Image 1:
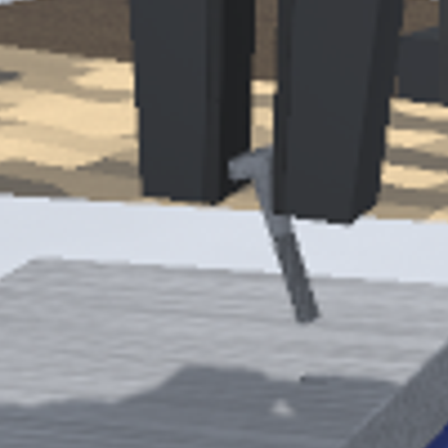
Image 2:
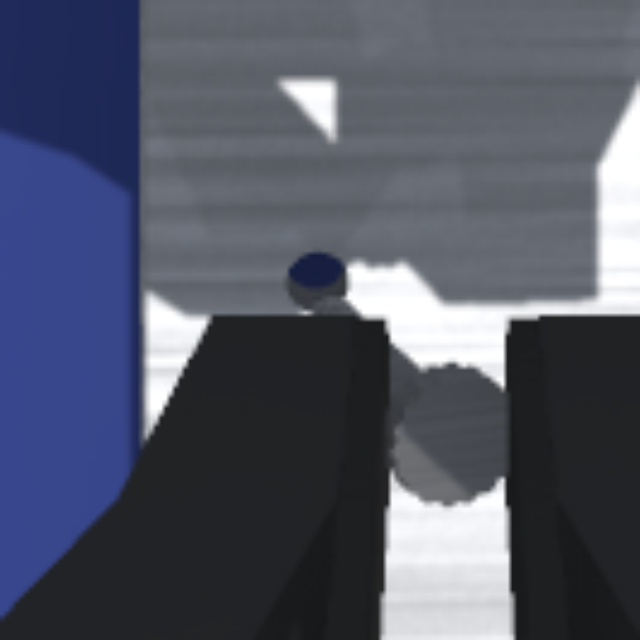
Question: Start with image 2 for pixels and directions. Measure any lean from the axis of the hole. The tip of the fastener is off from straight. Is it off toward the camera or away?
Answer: toward

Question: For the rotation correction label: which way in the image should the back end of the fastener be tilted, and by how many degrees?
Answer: Left, 17°

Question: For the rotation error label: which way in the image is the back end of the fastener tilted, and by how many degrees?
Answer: Right, 17°
